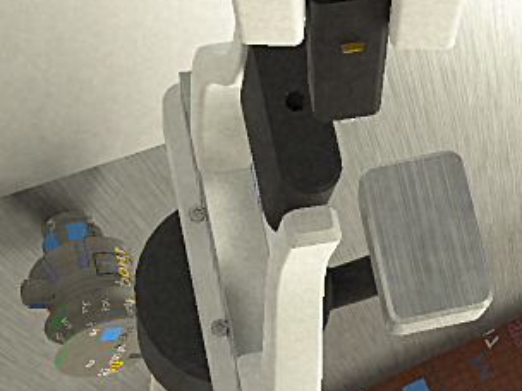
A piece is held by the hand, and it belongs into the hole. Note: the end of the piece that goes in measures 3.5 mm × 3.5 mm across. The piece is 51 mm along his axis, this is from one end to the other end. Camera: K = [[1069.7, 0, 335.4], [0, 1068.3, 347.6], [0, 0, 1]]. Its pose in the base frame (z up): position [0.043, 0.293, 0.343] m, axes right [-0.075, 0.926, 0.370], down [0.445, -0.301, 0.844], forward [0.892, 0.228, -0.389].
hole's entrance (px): (295, 101)
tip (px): (344, 111)
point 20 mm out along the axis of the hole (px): (311, 49)
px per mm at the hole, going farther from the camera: 5.1
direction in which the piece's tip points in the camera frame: [0.00, 0.17, 0.99]
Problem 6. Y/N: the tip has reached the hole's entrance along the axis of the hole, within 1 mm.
no
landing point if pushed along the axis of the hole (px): (296, 225)
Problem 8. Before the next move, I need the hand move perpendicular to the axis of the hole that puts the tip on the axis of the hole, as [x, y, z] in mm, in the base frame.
[-6.1, 7.7, -21.5]
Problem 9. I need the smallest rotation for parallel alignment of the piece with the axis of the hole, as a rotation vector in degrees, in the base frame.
[-3, 2, -9]
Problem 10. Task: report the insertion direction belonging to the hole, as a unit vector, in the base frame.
[0.96, 0.01, -0.27]
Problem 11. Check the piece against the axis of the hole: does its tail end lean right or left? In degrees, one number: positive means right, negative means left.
-8
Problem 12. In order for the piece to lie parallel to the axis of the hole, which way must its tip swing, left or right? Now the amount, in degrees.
left, 8°
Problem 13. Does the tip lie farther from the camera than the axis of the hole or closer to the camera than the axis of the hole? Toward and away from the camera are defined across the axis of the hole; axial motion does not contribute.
closer
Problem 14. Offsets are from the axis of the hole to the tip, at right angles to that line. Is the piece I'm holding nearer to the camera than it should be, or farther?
It's nearer than it should be.
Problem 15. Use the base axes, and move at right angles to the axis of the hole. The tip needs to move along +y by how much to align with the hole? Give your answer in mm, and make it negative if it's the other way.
7.7
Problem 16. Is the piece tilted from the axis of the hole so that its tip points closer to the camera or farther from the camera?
farther
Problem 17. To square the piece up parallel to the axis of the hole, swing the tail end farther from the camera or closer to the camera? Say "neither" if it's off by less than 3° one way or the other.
farther
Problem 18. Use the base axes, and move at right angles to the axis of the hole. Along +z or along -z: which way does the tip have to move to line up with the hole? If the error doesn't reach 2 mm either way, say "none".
-z
